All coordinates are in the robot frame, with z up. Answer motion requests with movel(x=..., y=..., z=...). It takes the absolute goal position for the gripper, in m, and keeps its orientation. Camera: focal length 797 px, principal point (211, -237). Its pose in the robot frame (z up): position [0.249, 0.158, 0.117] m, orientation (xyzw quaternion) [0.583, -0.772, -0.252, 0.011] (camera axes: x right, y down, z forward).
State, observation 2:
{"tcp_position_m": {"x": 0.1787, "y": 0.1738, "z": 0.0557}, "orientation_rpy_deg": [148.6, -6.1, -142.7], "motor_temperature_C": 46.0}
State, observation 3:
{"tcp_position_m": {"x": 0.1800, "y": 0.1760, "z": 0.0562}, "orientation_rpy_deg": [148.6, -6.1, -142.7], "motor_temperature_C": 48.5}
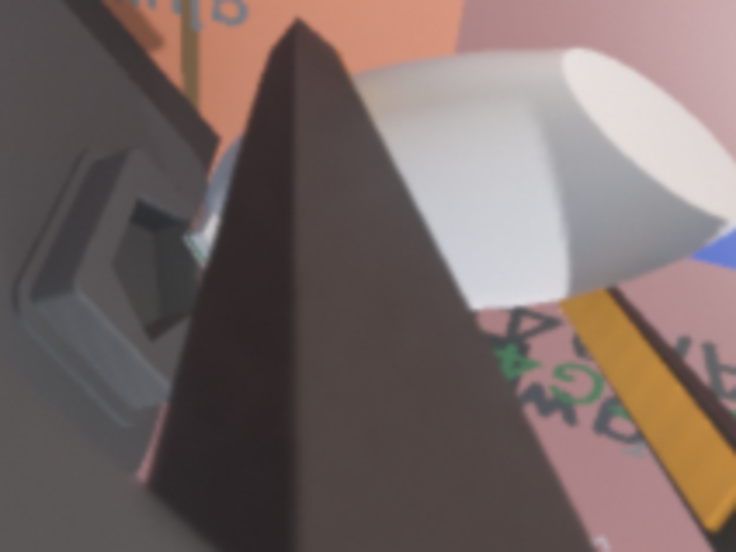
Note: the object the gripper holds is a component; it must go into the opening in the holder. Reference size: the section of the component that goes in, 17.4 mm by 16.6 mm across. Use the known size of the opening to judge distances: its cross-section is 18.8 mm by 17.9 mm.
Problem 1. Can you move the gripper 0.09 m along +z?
movel(x=0.1800, y=0.1760, z=0.1462)
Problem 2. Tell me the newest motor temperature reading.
48.5 C
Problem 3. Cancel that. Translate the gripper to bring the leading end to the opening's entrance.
movel(x=0.1772, y=0.1881, z=0.0586)
